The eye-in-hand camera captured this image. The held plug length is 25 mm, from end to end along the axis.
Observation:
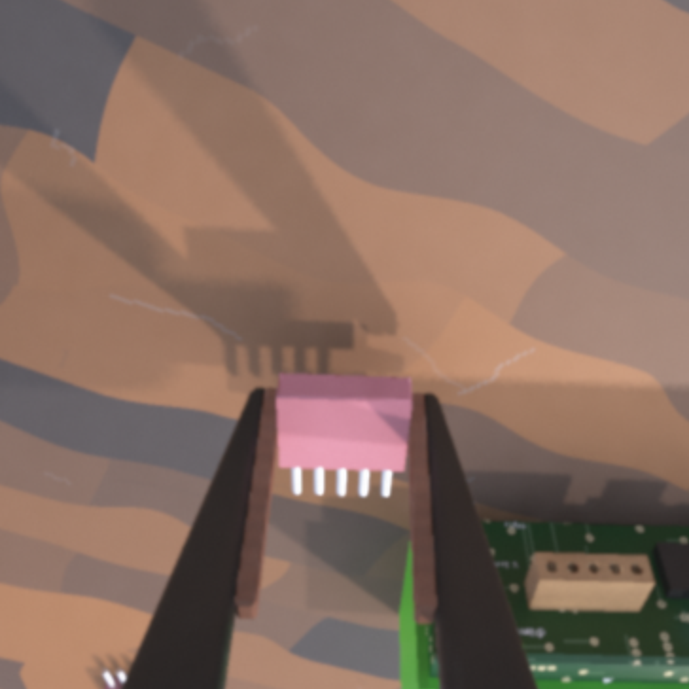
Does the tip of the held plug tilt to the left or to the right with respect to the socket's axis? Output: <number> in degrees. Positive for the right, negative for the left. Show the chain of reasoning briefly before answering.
Tip at [341, 491]
20 mm back along its center line: [344, 410]
If it were straight, that would be at [344, 410]
The difference has a component of 0.3 px to the left
At about 6.9 px/mm, that's 0.3 / 6.9 = 0.0 mm
Its tail end leans asin(0.0 / 20) = 0° that way
Answer: 0
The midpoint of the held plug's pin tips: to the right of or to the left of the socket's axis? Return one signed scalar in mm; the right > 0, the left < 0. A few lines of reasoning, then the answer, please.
Tip at [341, 491], socket at [594, 567]
Gap along the axis ≈ 10.9 mm
Pushed straight in, it lands at [339, 528]
Its miss has a component of 257.3 px to the left
Scale that way ≈ 6.17 px/mm
Offset = 257.3 / 6.17 = 41.7 mm
Answer: -41.7
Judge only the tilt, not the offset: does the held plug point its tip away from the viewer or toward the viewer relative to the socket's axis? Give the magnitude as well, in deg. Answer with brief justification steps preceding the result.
Tip at [341, 491]
20 mm back along its center line: [344, 410]
If it were straight, that would be at [344, 410]
The difference has a component of 0.0 px away from the viewer
At about 5.72 px/mm, that's 0.0 / 5.72 = 0.0 mm
Its tail end leans asin(0.0 / 20) = 0° that way
Answer: 0 degrees
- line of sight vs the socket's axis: 33 degrees
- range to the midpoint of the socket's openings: 14.1 cm
